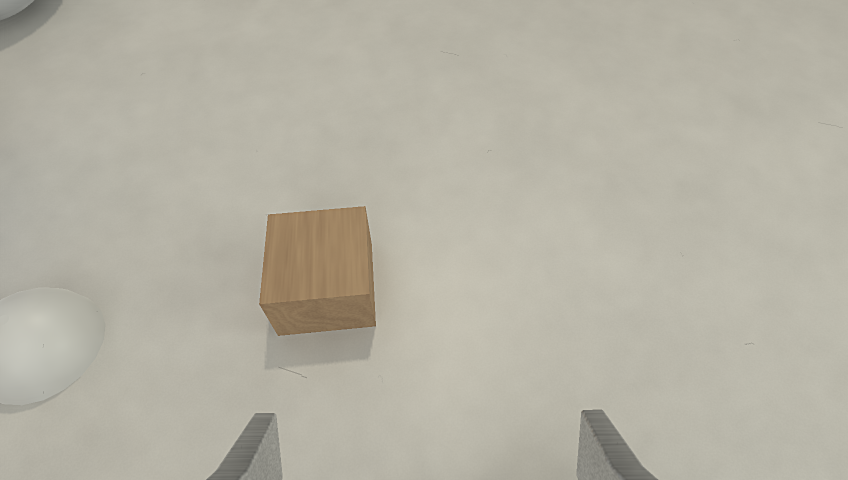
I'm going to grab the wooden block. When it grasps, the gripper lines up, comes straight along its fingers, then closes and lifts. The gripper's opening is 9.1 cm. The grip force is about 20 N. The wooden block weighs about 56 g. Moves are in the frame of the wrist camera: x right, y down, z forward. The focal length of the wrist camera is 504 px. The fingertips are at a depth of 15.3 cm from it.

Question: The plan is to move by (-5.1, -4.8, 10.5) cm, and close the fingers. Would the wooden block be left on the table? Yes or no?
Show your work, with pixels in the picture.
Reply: Open fingertips: (238, 270) and (415, 268)
Their height above the table: 2.1 cm
Way in: clear.
The fingers overlap it by 2.9 cm from their tips.
Width at the pads: 5.2 cm
Once gripped, the pads press on it head-on.
Weight: about 56 g
Center of mass: (322, 270)
The pads can hold that.
Answer: No

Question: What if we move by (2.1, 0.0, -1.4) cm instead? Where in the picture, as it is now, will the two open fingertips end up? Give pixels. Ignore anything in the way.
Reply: (341, 467) and (670, 464)

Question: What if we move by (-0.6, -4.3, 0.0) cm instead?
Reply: (260, 306) and (559, 302)

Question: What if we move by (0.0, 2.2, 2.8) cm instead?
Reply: (301, 476) and (554, 473)

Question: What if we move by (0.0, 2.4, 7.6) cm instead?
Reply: (327, 431) and (527, 429)

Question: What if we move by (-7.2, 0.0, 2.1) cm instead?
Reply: (89, 421) and (351, 419)

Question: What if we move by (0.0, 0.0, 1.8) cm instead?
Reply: (294, 425) and (562, 423)

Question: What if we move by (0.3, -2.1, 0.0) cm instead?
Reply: (289, 376) and (587, 373)

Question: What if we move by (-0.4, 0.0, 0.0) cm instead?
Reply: (267, 447) and (565, 444)
